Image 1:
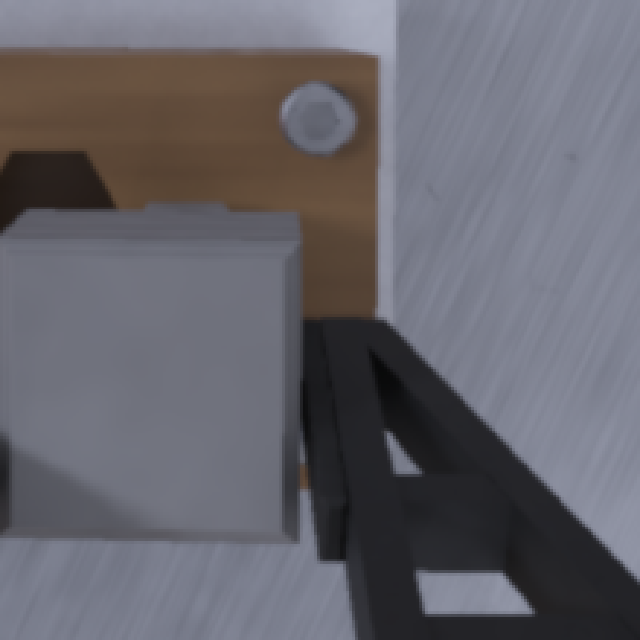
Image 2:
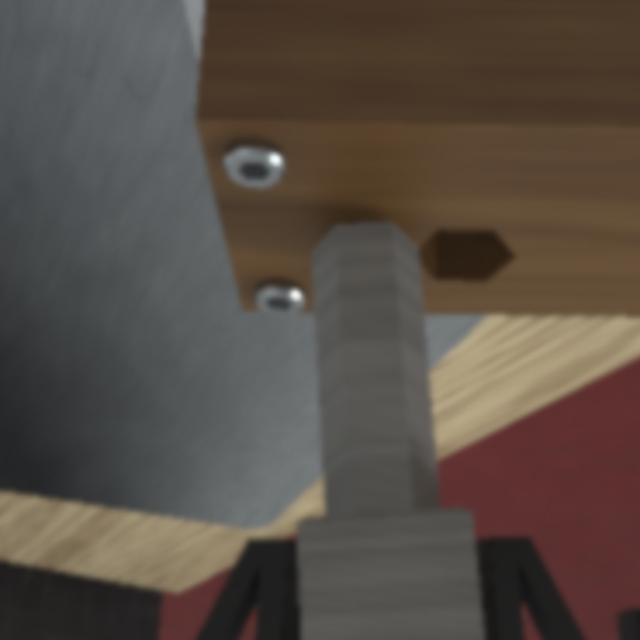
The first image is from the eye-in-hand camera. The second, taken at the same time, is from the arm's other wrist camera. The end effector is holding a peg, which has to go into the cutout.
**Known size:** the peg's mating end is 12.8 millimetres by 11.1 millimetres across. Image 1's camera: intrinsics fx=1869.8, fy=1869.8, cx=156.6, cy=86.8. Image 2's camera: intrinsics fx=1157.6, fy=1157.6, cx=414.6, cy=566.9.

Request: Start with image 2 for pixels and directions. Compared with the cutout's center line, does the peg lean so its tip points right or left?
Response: left

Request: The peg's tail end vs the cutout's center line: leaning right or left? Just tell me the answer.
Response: right

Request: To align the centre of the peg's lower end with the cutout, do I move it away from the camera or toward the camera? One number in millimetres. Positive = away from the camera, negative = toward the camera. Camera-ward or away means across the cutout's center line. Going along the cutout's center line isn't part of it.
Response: 4.1

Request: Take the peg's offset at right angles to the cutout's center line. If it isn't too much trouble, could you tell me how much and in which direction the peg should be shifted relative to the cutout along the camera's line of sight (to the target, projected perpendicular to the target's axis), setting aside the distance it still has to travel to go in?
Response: 4.1 mm away from the camera
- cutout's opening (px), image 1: (48, 216)
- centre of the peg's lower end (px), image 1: (185, 265)
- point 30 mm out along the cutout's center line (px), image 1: (33, 263)
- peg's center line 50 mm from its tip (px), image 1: (149, 385)
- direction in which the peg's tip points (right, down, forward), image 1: [0.06, -0.05, 1.00]
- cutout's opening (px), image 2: (463, 256)
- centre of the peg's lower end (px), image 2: (364, 251)
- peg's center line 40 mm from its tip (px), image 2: (387, 572)
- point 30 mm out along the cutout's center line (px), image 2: (465, 484)
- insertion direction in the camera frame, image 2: [0.01, -0.95, 0.30]
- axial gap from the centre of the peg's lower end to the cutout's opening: 2.1 mm
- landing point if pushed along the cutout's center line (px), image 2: (365, 235)
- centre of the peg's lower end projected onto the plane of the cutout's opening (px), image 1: (185, 262)

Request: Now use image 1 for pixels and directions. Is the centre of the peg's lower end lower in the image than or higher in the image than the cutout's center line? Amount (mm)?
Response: lower, 4.1 mm

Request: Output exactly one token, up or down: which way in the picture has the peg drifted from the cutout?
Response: down
